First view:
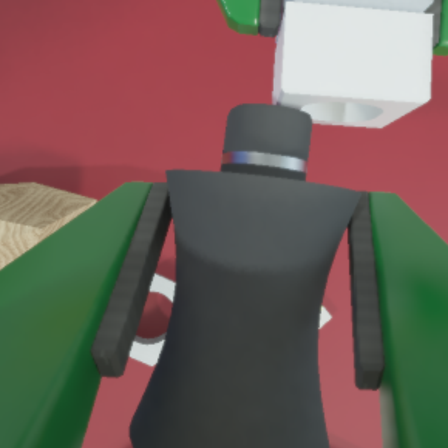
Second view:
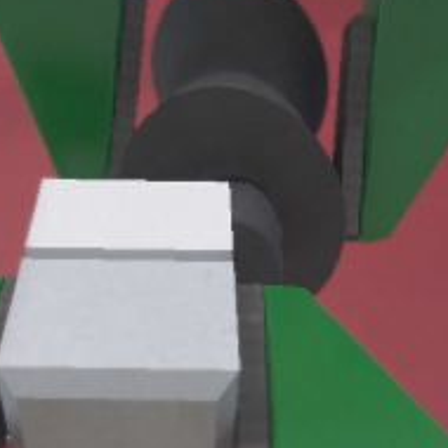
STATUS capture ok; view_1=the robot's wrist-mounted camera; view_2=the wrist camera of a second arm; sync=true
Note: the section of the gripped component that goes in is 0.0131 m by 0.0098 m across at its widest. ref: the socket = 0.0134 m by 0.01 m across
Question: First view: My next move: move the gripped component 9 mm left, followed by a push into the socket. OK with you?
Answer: Not yet. That move goes the wrong way. Tilt the gripped component's tail end 4 degrees right, pivoting on its leading end. Turn it 15 degrees counterclockwise, as seen from its tail end. Move the gripped component 9 mm right. Then slide it straight in.

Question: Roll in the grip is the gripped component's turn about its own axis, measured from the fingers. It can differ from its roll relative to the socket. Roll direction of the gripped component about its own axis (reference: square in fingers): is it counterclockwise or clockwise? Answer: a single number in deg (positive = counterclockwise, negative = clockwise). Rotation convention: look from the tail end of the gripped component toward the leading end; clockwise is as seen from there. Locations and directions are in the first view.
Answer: -22

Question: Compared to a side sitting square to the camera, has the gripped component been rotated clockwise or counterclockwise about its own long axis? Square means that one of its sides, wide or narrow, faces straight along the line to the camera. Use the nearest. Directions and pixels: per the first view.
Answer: Clockwise

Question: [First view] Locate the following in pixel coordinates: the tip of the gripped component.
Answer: [269, 113]

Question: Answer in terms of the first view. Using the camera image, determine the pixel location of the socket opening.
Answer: [340, 113]

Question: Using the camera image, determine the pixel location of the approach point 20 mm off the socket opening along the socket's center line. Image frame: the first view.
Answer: [332, 273]

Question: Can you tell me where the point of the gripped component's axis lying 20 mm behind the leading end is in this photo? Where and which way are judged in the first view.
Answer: [249, 272]

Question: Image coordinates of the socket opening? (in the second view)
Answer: [138, 263]

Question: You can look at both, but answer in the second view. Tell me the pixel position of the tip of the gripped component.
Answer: [229, 272]

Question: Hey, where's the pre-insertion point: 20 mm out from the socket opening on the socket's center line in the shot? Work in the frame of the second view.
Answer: [148, 151]

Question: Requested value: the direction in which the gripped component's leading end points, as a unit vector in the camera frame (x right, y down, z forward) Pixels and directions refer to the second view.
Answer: [-0.07, 0.64, -0.77]

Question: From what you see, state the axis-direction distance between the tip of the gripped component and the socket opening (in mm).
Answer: 0

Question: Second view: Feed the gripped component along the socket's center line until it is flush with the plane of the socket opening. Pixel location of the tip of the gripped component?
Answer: [229, 275]

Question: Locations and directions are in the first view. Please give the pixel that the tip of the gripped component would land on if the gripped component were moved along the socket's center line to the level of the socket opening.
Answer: [270, 110]
